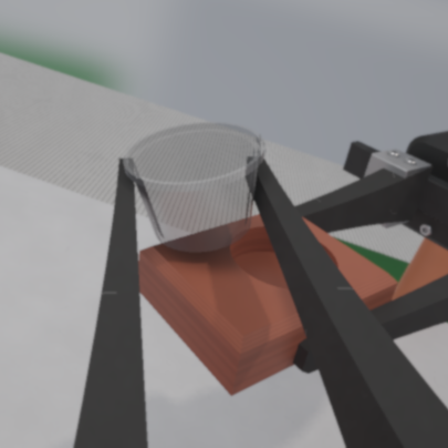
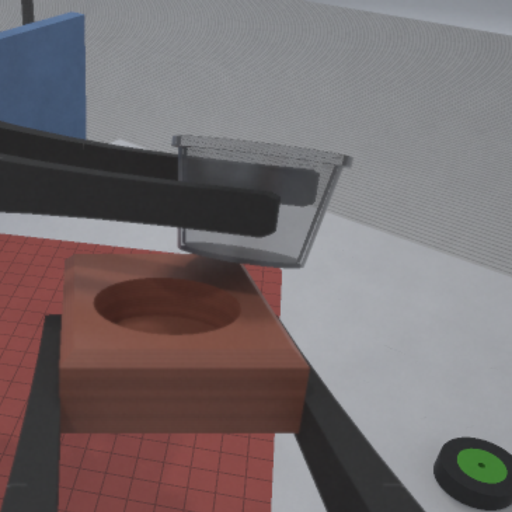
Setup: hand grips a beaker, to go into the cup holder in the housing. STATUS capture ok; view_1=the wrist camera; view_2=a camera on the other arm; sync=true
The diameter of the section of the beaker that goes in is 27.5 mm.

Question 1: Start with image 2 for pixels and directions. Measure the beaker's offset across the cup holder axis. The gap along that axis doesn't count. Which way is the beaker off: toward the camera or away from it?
Away from the camera, 19.0 mm.
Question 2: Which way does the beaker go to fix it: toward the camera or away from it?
Toward the camera, 19.0 mm.
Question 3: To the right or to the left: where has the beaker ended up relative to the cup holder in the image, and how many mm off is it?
To the right, 14.3 mm
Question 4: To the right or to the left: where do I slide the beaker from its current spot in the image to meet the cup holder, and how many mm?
To the left, 14.3 mm
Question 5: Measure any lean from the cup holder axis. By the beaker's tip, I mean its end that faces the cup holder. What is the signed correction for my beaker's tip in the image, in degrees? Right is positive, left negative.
5°
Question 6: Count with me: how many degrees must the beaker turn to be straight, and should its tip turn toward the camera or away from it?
12 degrees, away from the camera.
